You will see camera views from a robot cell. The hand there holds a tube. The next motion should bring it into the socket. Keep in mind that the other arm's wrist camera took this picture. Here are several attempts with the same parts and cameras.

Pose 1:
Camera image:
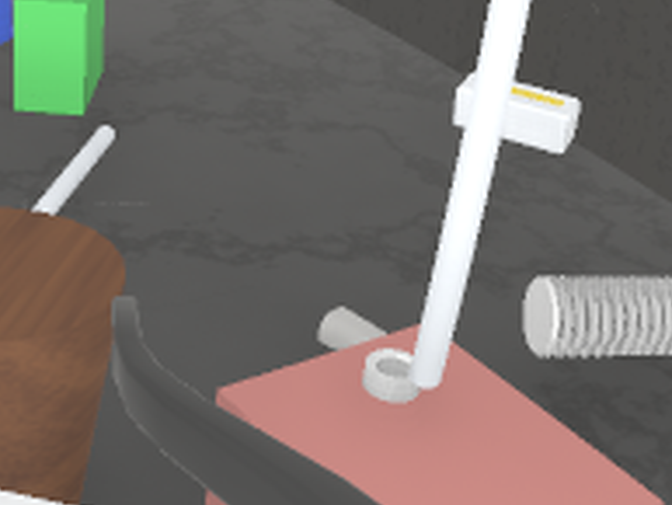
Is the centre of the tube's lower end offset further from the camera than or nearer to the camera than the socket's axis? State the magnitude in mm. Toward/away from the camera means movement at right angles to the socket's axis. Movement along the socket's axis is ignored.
nearer, 4.1 mm
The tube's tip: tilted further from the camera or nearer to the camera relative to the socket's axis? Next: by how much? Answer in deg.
further, 5°
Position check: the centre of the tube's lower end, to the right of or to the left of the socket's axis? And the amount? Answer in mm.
right, 6.1 mm

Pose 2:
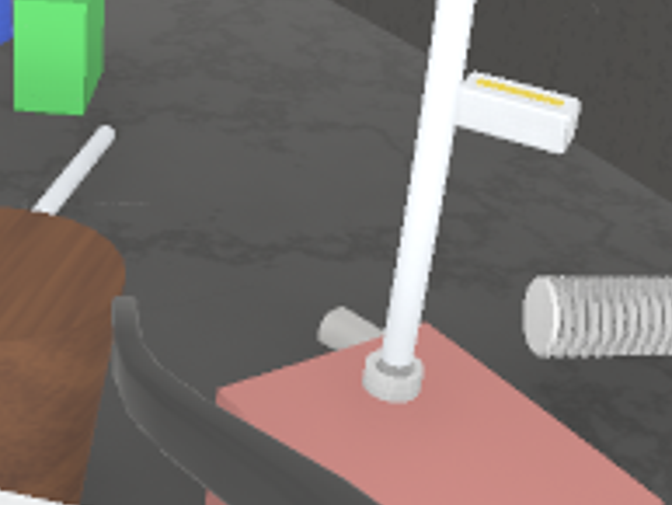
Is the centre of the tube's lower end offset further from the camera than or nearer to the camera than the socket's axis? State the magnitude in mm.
0.0 mm
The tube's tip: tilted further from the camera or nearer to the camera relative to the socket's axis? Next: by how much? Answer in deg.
0°
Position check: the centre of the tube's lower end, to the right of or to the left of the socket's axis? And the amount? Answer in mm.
0.0 mm

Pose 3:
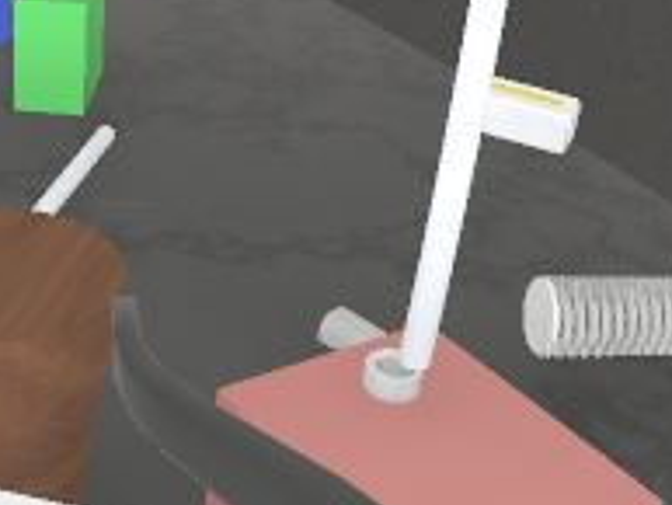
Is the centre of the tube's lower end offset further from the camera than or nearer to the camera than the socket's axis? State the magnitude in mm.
further, 1.9 mm
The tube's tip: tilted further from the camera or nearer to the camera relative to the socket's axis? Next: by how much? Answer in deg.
nearer, 1°
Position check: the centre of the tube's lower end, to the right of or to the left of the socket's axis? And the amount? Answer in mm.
right, 3.5 mm

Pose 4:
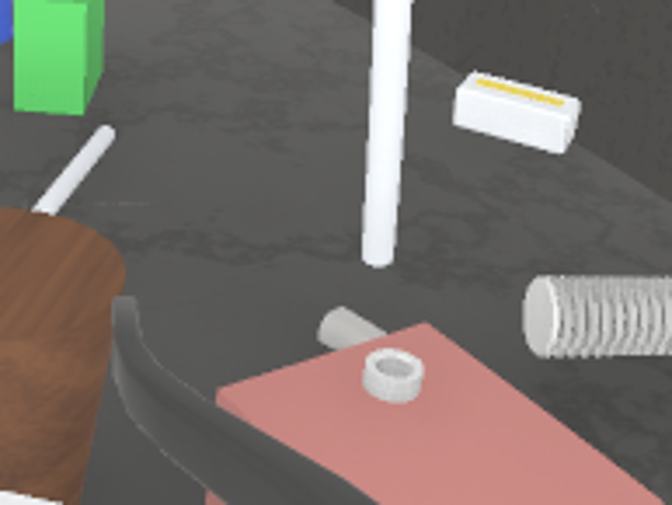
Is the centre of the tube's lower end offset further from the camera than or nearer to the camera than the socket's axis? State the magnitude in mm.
further, 11.0 mm
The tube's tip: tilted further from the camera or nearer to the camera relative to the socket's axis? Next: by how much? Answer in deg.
further, 15°
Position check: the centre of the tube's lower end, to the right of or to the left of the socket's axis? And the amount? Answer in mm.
left, 7.0 mm

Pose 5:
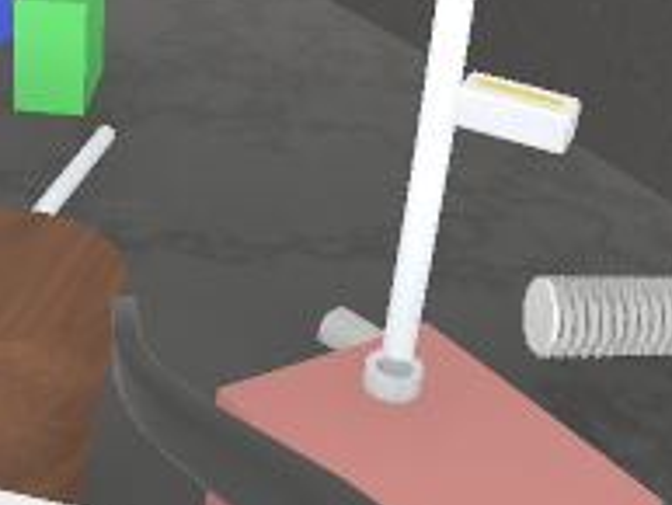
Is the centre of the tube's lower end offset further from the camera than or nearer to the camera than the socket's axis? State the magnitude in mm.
further, 0.1 mm
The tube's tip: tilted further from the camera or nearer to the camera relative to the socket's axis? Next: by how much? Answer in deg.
0°
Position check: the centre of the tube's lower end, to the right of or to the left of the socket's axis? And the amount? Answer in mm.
0.0 mm

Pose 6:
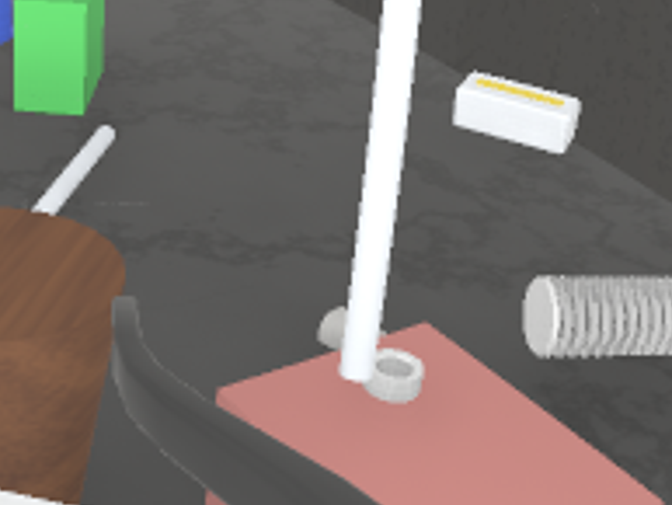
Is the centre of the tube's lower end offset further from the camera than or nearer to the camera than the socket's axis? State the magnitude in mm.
nearer, 11.3 mm
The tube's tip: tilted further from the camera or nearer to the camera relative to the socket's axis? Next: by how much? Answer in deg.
nearer, 8°
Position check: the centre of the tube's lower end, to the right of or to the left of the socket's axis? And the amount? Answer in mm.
left, 7.0 mm

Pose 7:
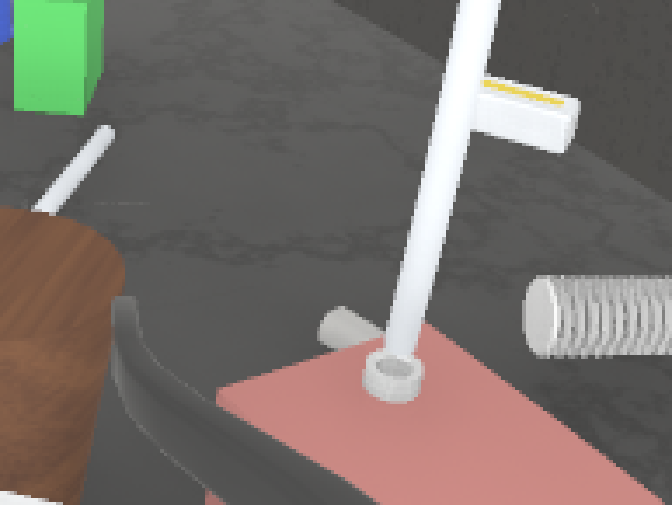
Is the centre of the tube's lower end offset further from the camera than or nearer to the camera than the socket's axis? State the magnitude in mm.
nearer, 0.2 mm
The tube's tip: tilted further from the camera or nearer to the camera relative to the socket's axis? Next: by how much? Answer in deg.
further, 13°
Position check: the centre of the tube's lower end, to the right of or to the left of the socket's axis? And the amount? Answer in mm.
right, 0.2 mm
